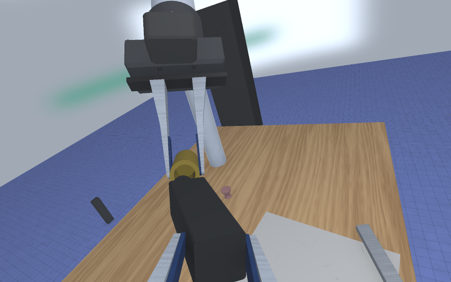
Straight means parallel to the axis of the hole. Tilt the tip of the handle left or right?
Right
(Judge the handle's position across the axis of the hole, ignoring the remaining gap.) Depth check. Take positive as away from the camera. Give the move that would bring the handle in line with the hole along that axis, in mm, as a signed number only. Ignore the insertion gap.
-3.0
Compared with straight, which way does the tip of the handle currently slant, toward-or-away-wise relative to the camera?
Away from the camera
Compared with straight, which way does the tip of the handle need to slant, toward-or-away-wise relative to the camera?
Toward the camera
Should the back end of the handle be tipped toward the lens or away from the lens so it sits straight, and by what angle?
Away from the lens, 1.7°
